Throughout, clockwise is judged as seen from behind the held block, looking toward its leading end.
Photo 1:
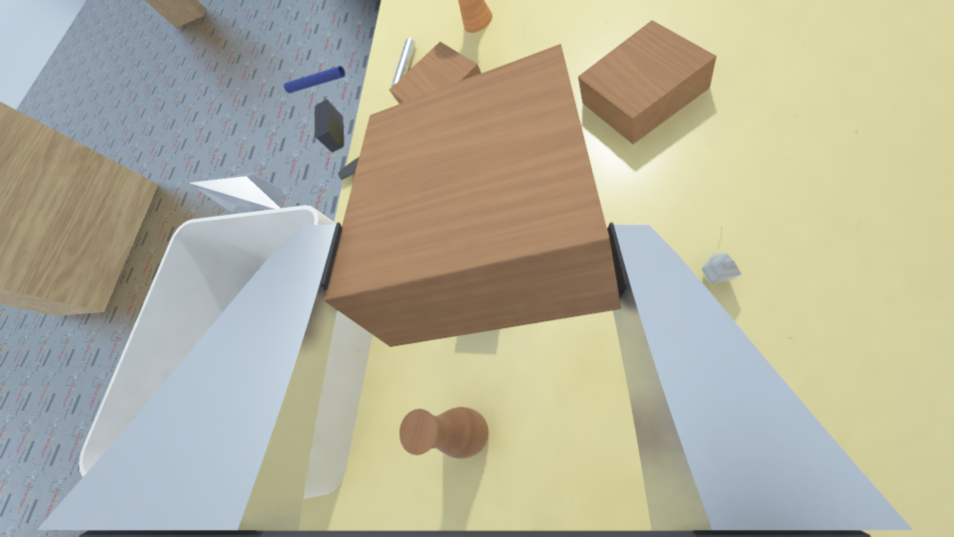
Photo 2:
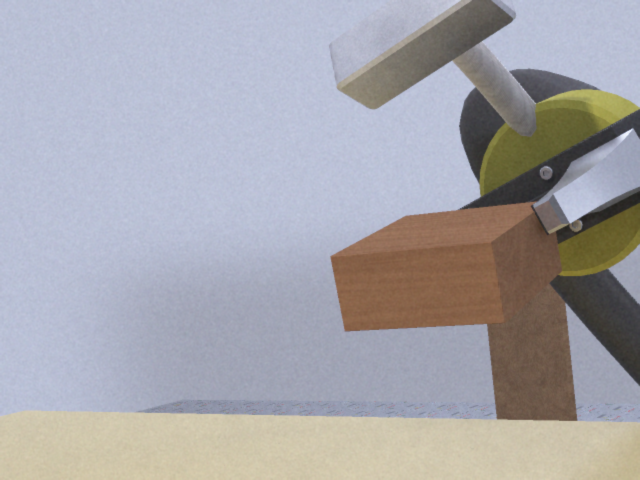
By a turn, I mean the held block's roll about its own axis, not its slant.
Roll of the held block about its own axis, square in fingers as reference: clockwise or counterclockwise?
Counterclockwise

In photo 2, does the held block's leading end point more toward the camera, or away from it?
Toward
